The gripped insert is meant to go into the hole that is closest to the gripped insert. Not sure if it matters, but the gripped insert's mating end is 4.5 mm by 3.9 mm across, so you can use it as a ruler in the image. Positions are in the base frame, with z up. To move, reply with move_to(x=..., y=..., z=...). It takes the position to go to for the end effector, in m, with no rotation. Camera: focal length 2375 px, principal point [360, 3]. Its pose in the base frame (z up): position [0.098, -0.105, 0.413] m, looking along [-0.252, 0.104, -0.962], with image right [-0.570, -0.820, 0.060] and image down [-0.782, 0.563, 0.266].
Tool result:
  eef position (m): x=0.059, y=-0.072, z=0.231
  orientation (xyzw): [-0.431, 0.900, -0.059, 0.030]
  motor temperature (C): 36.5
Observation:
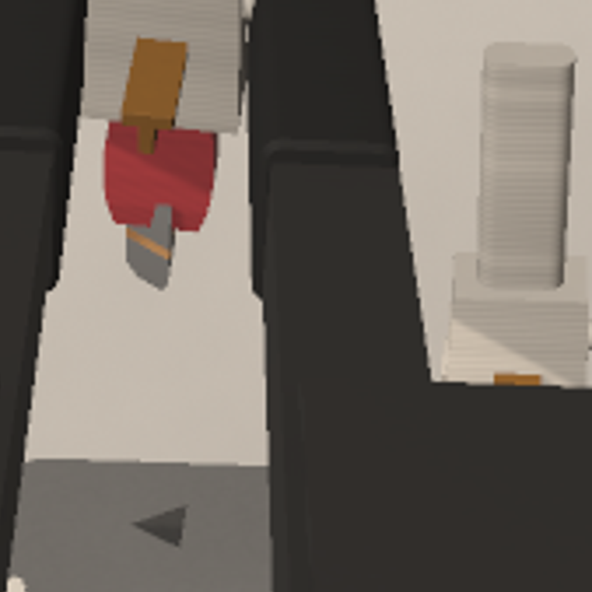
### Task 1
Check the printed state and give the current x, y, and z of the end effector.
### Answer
x=0.059, y=-0.072, z=0.231
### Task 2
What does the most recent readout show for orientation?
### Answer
[-0.431, 0.900, -0.059, 0.030]
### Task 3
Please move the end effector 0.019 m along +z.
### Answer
move_to(x=0.059, y=-0.072, z=0.250)
